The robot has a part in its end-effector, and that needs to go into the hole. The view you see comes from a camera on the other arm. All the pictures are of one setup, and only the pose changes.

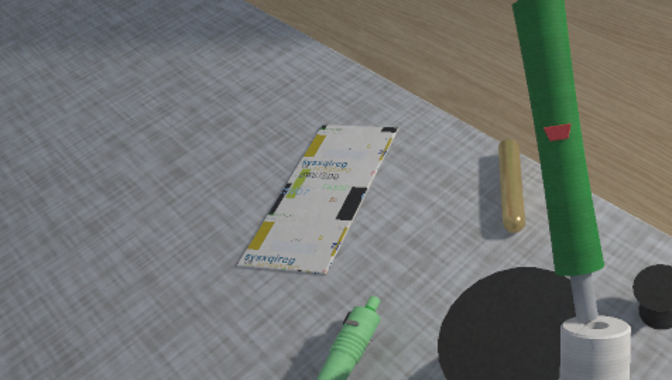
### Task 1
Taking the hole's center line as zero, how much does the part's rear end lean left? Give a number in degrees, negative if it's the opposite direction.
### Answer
10
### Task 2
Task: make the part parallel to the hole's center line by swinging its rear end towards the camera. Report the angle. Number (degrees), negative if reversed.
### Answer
-1
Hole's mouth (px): [595, 325]

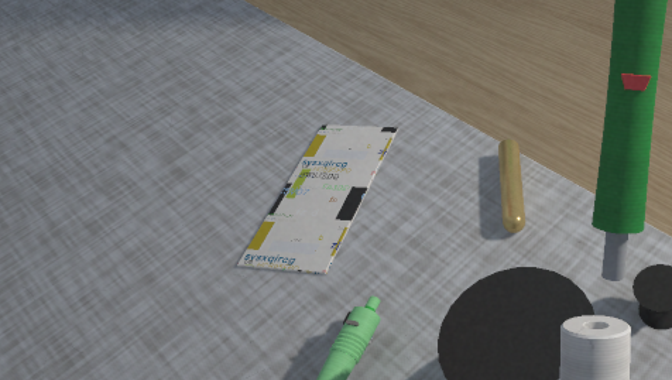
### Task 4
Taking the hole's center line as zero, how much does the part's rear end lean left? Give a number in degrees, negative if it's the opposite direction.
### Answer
-4
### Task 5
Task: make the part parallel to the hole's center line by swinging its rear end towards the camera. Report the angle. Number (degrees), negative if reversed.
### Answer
-6
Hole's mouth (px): [595, 325]

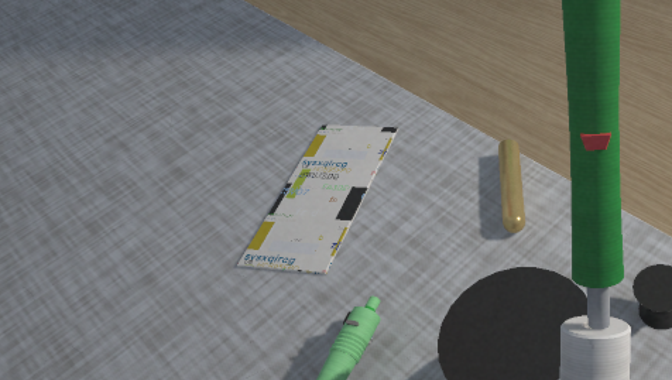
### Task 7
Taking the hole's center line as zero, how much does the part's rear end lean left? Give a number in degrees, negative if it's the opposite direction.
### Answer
2
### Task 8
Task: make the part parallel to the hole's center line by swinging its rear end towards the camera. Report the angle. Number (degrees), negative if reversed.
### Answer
-12
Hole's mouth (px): [595, 325]

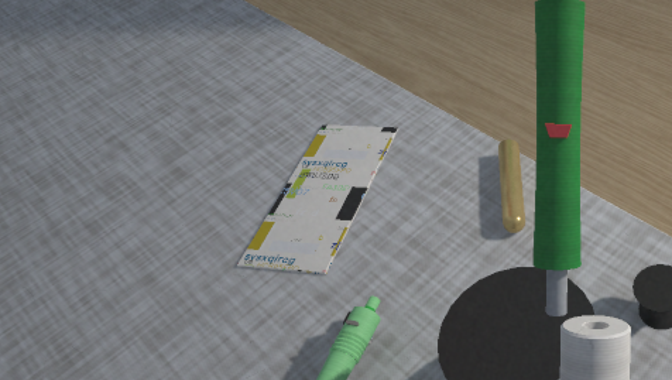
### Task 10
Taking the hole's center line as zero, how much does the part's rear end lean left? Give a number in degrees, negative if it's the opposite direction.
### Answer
0
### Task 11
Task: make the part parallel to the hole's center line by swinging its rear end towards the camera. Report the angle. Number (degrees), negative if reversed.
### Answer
0
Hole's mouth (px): [595, 325]
